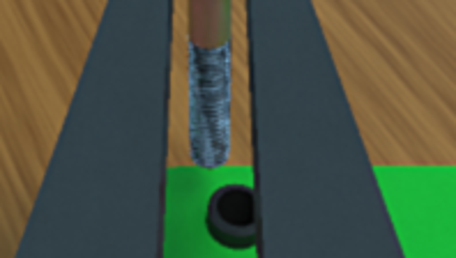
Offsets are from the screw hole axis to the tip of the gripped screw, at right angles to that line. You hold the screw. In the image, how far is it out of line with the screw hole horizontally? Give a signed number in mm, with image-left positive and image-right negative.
+5.4 mm

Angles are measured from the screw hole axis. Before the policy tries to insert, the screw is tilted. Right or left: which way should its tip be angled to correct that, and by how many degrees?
Left, 6 degrees

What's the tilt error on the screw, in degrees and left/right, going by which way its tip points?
6° right

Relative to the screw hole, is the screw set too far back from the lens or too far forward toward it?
Too far back from the lens, 3.0 mm.

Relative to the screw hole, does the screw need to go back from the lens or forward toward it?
Forward toward the lens, 3.0 mm.
